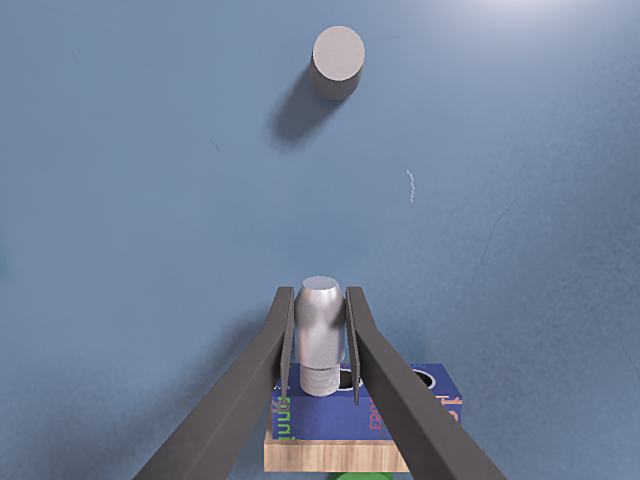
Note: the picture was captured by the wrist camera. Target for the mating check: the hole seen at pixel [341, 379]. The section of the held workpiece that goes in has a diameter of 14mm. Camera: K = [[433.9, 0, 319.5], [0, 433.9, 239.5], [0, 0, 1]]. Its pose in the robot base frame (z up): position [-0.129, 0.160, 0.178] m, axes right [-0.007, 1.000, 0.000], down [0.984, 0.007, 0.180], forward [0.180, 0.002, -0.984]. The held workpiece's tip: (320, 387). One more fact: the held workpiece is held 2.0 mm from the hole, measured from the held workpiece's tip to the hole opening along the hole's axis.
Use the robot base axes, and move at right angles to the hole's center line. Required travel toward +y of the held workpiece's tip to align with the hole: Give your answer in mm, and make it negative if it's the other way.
8
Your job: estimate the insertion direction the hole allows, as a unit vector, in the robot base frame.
[1.00, 0.00, 0.00]
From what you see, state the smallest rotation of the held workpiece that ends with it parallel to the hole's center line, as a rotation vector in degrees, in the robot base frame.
[0, -8, 0]
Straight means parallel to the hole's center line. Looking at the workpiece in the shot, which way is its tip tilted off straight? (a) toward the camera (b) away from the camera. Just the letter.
b
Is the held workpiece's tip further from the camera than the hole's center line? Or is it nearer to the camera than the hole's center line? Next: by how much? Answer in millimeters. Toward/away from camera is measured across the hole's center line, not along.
nearer, 10 mm
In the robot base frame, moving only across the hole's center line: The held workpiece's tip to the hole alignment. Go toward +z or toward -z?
-z
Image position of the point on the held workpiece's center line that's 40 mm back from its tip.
(320, 284)
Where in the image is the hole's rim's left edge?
(322, 378)
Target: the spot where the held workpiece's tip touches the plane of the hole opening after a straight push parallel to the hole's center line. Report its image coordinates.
(319, 393)
